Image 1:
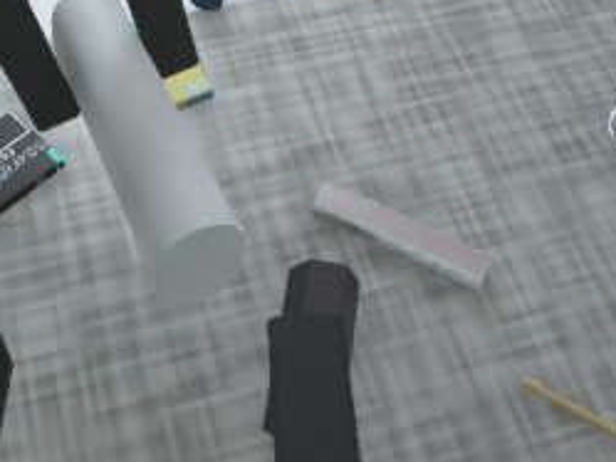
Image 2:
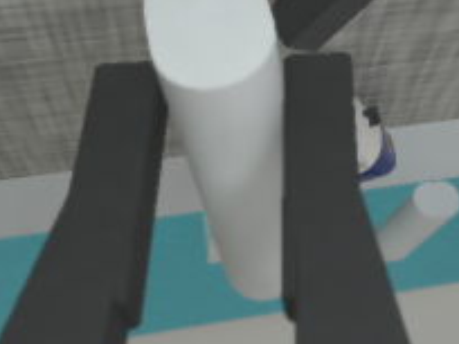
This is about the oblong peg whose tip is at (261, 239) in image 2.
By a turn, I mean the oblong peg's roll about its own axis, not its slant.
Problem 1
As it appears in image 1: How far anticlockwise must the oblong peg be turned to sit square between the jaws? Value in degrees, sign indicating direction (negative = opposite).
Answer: 14.8
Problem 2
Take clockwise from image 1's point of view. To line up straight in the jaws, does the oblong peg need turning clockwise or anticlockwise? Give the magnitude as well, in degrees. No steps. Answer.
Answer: anticlockwise, 14.8°
